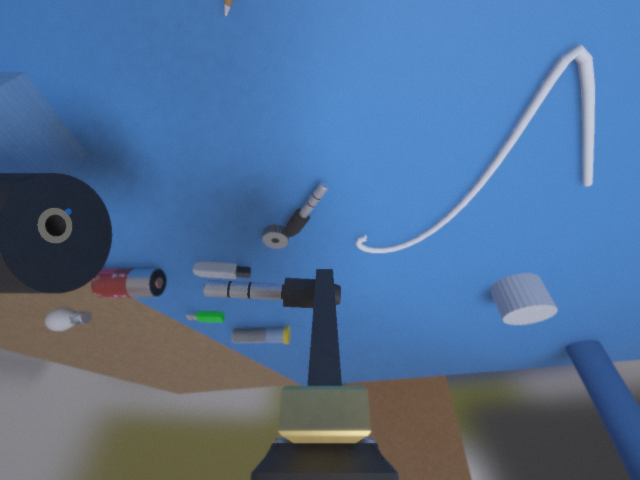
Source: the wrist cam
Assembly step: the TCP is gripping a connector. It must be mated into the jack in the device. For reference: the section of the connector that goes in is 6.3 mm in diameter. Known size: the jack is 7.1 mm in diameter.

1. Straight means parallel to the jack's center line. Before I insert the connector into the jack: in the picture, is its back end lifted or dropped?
Dropped
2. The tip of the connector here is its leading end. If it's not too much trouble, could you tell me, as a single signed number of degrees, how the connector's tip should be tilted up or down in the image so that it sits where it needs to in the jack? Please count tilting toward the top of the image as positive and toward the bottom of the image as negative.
-3°
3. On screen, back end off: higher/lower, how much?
Lower, 3°
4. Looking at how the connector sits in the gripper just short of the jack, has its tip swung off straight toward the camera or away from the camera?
Its tip has swung 5° toward the camera.
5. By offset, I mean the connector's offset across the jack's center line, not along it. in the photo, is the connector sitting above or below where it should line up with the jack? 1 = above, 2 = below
2
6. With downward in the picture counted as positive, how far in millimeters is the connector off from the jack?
+21.5 mm
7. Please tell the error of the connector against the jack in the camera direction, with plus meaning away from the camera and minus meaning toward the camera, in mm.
+18.2 mm
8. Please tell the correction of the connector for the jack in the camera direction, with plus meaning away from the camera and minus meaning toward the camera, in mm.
-18.2 mm
